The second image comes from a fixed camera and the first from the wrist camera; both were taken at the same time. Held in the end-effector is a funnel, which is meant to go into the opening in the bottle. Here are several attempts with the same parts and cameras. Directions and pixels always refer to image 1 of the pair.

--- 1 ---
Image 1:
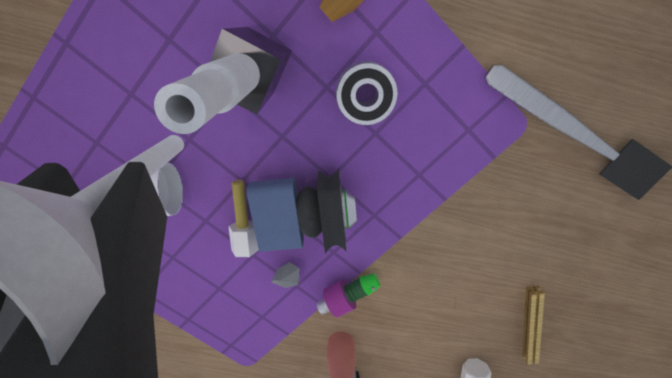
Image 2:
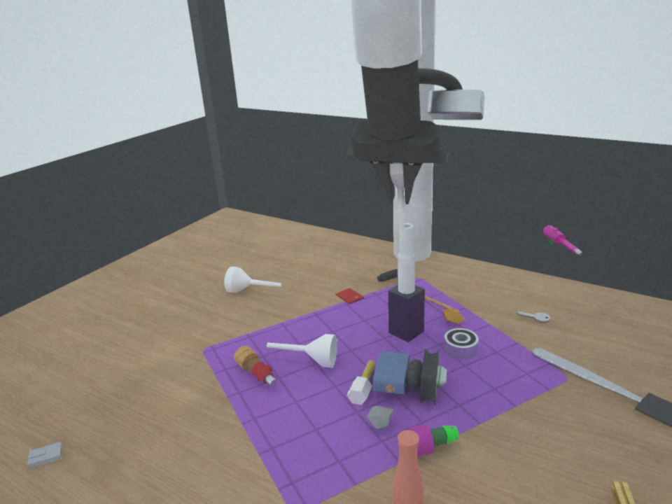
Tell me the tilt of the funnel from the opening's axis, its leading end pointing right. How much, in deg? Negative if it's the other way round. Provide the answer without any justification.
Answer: +2

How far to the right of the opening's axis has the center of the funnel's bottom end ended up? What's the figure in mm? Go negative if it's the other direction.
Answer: -2.5

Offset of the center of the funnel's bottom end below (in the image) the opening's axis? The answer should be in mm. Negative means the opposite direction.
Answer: +9.8
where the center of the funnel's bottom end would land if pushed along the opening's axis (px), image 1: (177, 141)
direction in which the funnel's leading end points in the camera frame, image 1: [0.02, -0.41, 0.91]

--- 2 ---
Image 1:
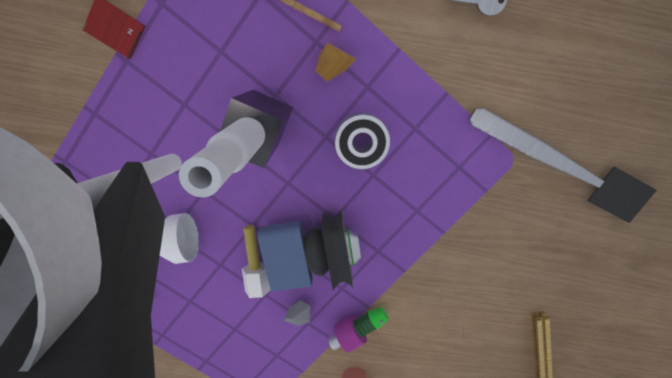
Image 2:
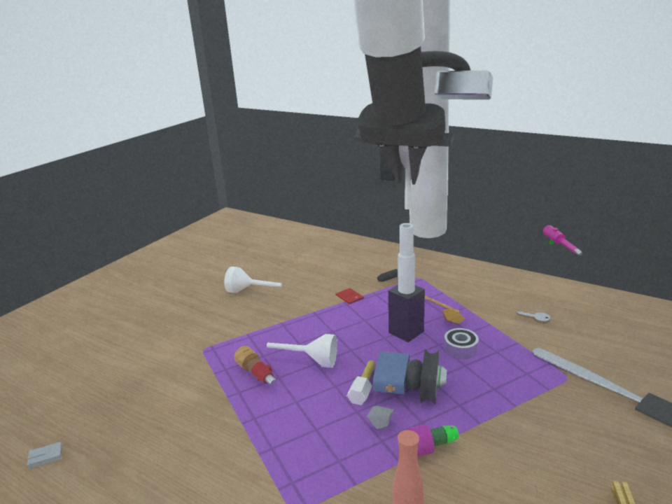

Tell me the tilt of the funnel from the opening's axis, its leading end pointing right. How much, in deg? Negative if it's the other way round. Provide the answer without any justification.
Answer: 0

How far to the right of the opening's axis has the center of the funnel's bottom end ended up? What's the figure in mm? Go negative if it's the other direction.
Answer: -1.7

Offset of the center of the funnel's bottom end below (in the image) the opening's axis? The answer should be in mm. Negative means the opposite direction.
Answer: -9.8
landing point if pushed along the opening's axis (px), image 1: (191, 150)
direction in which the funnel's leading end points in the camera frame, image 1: [0.00, -0.24, 0.97]

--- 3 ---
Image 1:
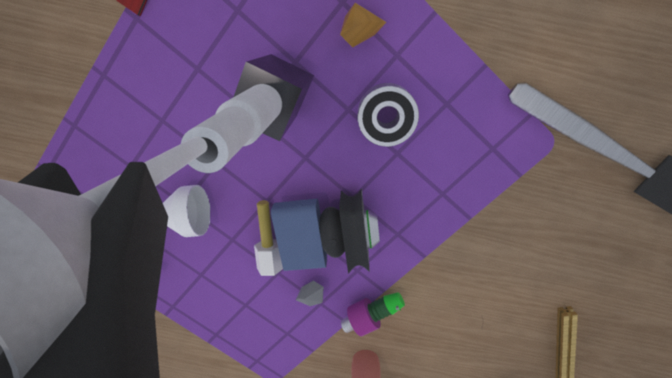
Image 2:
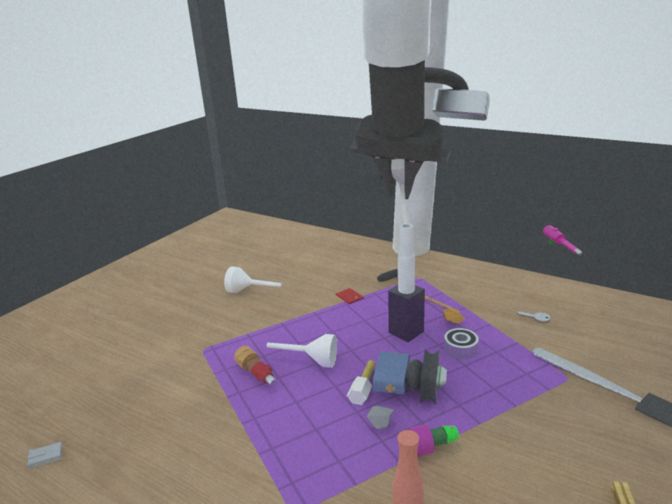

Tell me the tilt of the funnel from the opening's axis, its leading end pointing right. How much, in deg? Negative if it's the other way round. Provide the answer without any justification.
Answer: +6

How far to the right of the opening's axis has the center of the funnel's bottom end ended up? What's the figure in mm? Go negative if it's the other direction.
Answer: -0.3

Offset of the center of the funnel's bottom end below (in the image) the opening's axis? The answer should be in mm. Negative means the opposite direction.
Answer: -2.5
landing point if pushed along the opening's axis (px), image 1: (202, 142)
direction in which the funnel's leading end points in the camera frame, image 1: [0.15, -0.40, 0.91]
